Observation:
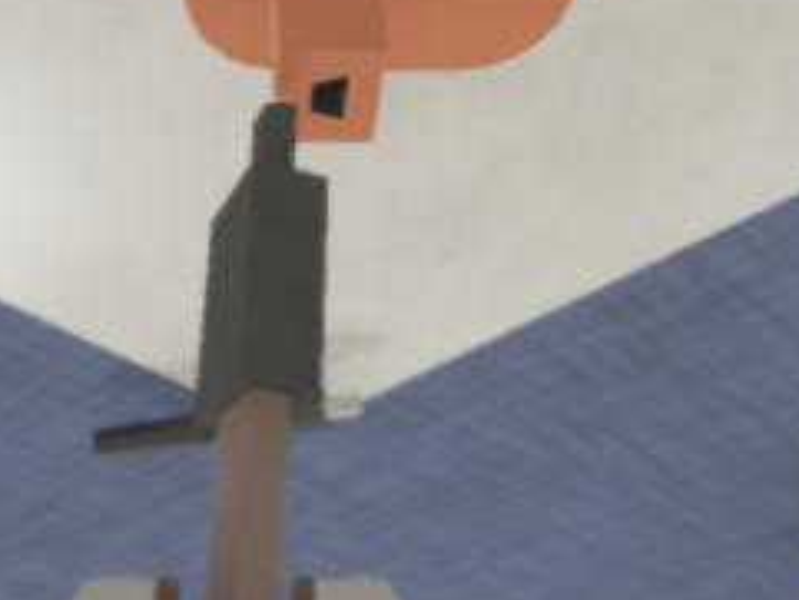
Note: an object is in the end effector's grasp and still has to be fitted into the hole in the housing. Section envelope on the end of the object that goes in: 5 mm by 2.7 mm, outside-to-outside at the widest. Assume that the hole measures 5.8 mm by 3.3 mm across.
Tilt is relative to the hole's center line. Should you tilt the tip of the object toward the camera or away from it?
away

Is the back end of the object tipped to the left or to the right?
left

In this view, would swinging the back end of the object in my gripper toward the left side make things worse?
Yes

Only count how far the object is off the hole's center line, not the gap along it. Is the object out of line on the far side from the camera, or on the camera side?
On the camera side, 1.0 mm.

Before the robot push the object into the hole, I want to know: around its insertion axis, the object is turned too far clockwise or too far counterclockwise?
Too far clockwise

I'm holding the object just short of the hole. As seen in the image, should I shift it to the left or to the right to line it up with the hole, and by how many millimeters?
To the right, 5.0 mm

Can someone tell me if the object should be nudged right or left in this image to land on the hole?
It should be nudged right.

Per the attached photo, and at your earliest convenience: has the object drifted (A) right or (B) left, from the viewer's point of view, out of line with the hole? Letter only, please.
B
